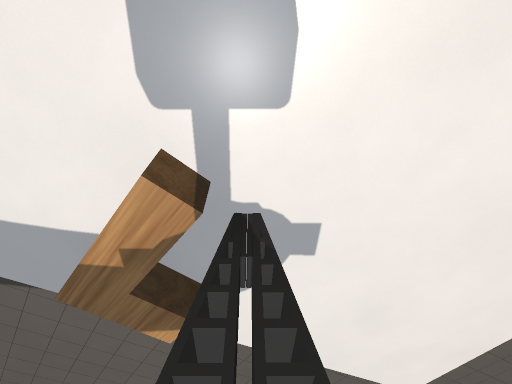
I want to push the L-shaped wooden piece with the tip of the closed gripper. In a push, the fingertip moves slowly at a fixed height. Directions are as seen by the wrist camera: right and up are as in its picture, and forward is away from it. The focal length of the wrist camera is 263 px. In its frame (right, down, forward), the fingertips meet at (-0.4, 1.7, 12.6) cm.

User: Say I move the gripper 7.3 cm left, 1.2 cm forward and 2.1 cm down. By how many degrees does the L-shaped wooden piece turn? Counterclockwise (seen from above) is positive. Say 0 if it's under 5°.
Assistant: 39
